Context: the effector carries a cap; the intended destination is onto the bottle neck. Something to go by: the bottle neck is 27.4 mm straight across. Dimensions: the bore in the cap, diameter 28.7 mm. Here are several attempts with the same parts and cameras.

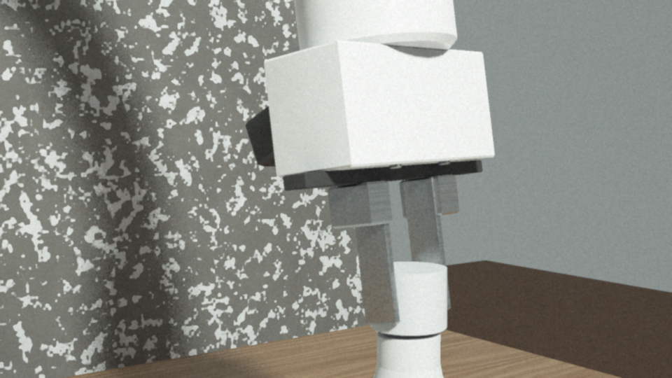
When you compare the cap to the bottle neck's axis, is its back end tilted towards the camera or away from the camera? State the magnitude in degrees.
0°

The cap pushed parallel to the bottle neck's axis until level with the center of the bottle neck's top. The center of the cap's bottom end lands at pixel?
(408, 332)

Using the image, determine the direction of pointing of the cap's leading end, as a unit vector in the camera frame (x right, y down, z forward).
[0.01, 1.00, 0.08]

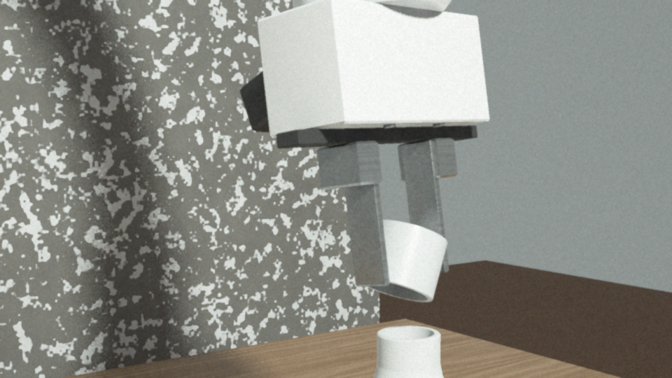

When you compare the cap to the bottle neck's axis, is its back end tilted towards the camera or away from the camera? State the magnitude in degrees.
Away, 21°

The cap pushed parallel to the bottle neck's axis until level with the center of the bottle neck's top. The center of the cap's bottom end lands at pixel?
(394, 335)

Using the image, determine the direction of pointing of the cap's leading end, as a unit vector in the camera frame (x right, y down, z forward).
[-0.28, 0.93, -0.25]

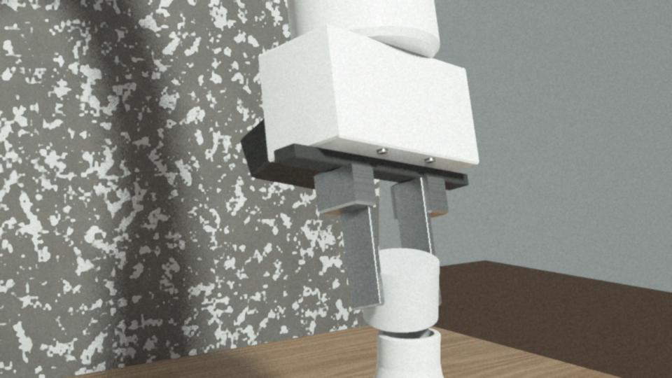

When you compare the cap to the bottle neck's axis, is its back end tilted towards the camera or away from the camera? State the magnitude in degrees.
Towards, 12°

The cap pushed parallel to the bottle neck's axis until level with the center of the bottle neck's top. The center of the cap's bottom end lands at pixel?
(400, 329)

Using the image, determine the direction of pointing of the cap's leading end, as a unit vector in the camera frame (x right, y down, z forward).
[0.01, 0.96, 0.28]

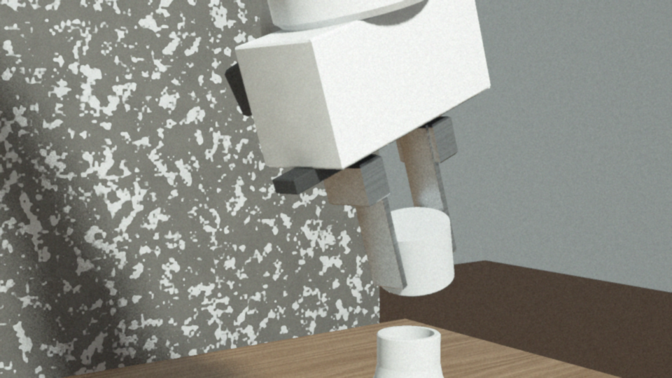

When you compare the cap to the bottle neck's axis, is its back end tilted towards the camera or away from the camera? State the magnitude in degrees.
Towards, 19°

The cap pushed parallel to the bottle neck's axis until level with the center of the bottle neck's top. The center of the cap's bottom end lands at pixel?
(416, 330)

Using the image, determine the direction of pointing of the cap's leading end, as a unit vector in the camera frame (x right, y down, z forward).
[0.12, 0.91, 0.39]

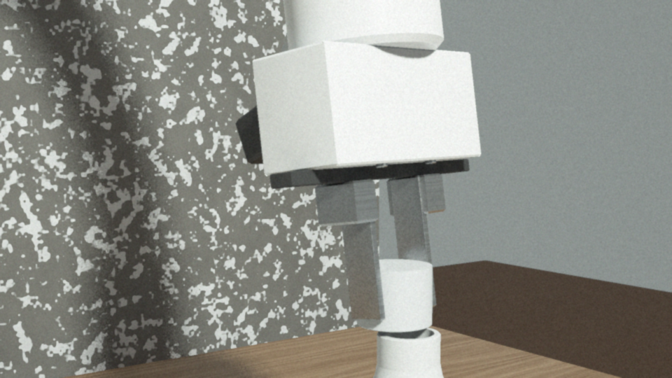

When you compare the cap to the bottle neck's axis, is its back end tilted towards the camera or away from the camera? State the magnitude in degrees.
0°

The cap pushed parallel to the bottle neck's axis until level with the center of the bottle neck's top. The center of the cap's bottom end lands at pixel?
(394, 329)

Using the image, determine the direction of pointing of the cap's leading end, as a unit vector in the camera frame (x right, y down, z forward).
[0.01, 1.00, 0.08]

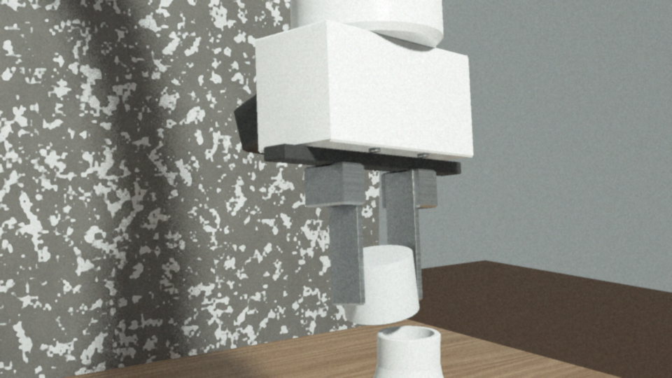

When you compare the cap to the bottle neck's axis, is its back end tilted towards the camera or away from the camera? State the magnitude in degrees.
Towards, 7°

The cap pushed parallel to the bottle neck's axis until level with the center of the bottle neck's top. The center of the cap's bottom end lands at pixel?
(382, 328)

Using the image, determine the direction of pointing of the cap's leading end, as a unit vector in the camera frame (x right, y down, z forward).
[0.13, 0.97, 0.19]

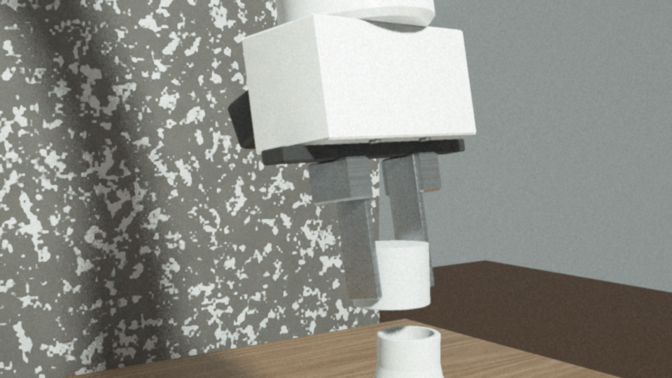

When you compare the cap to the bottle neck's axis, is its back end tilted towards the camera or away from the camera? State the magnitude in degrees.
Away, 2°

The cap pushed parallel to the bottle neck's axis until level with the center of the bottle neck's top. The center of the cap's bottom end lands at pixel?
(391, 333)

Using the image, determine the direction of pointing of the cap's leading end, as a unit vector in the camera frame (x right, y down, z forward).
[0.03, 1.00, 0.04]

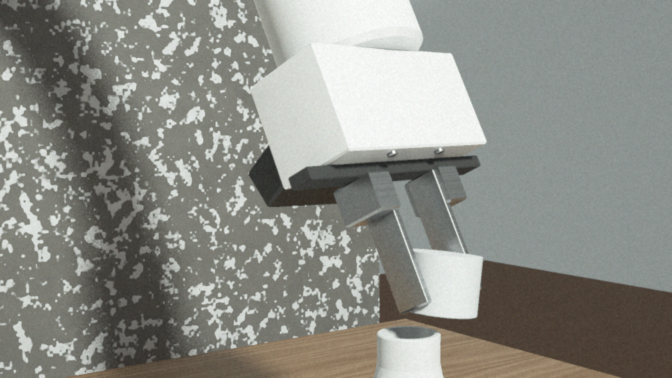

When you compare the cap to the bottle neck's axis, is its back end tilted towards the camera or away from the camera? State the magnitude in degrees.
Away, 5°

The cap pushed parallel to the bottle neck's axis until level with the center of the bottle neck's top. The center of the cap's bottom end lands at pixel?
(438, 330)

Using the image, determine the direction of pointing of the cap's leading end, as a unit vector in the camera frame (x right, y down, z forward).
[-0.10, 0.99, 0.00]
